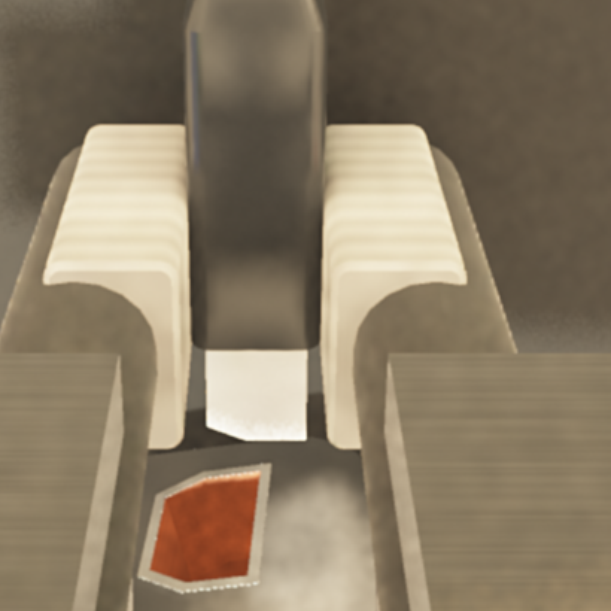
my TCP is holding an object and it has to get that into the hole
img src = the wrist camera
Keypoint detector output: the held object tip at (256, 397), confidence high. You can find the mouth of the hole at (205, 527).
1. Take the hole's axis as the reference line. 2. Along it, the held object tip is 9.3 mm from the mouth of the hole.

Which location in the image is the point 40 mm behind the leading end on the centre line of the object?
(255, 23)
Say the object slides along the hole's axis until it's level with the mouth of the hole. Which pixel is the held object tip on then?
(276, 469)
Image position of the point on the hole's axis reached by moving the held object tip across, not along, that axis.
(182, 453)
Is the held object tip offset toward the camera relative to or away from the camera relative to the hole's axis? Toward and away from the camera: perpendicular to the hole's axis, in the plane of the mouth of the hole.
Away
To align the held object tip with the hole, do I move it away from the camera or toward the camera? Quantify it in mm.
Toward, 5 mm
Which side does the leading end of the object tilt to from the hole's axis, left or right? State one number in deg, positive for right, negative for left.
-13
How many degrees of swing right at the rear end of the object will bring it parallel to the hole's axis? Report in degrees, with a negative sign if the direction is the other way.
-13
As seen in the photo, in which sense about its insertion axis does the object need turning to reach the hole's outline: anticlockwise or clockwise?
clockwise
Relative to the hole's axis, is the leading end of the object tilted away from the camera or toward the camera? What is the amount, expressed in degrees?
Away, 3°
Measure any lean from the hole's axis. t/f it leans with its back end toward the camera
true
